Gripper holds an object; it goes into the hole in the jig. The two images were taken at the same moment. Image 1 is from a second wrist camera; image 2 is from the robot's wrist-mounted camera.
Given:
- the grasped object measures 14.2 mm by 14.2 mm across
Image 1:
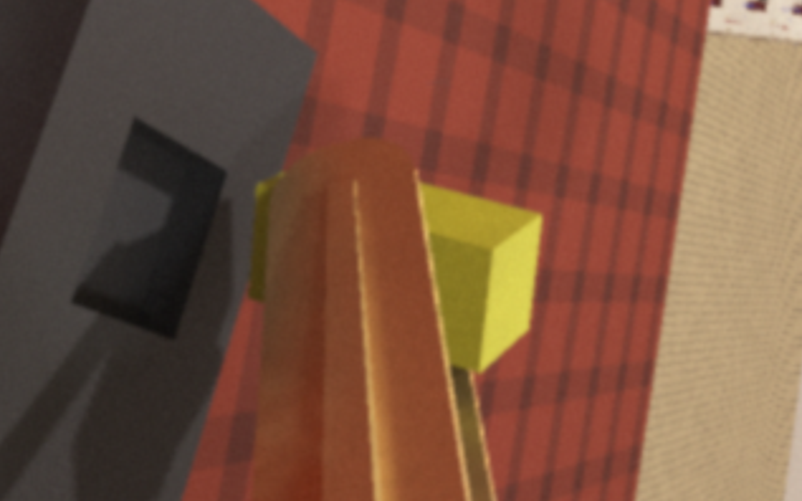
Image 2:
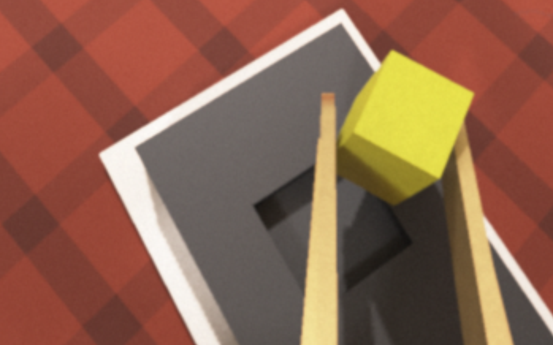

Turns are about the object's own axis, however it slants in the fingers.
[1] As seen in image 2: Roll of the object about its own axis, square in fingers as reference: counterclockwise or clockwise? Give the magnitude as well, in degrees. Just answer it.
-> 26° clockwise
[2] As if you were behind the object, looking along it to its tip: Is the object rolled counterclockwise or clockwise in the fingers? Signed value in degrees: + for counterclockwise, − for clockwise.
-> -26
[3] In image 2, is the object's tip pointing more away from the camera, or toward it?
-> away
